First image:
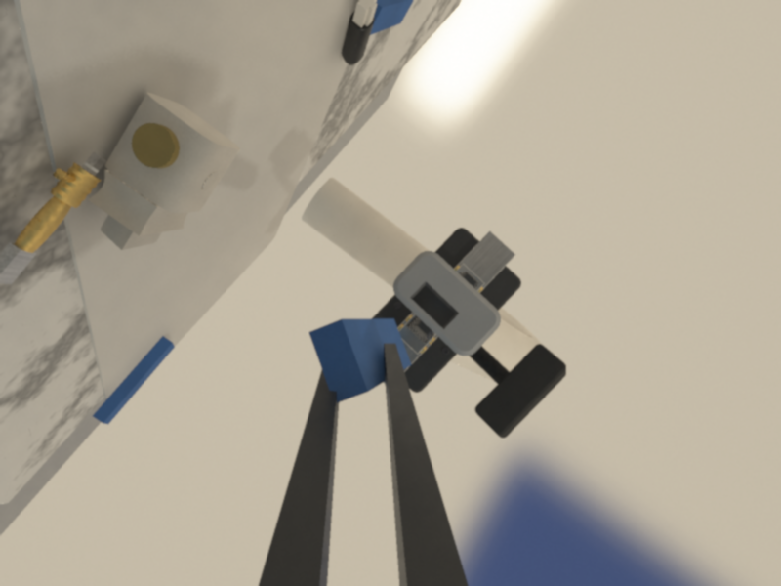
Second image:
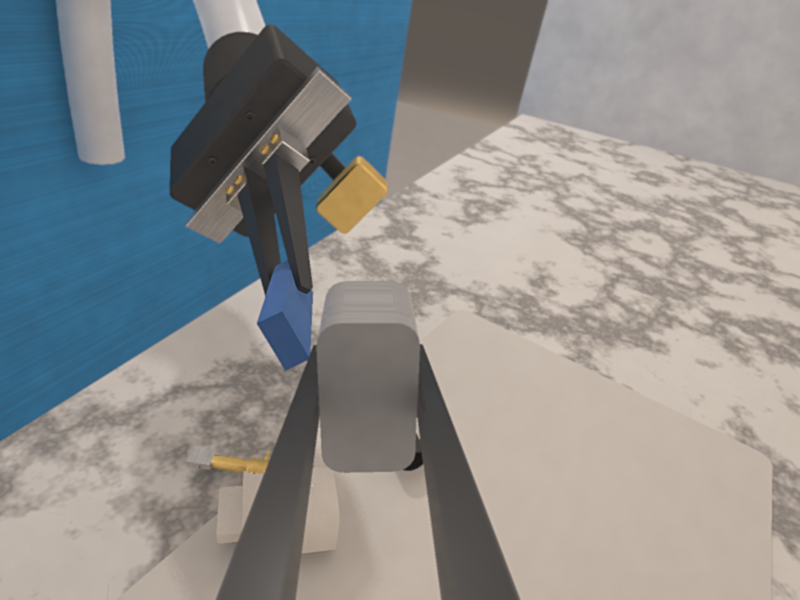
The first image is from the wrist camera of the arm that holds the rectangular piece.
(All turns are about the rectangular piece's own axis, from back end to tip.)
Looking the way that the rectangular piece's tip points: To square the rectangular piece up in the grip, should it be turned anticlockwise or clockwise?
clockwise
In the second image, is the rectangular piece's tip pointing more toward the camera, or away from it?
toward
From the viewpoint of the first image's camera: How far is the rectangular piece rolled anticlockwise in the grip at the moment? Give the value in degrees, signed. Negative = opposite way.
21
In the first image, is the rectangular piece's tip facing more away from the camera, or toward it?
away
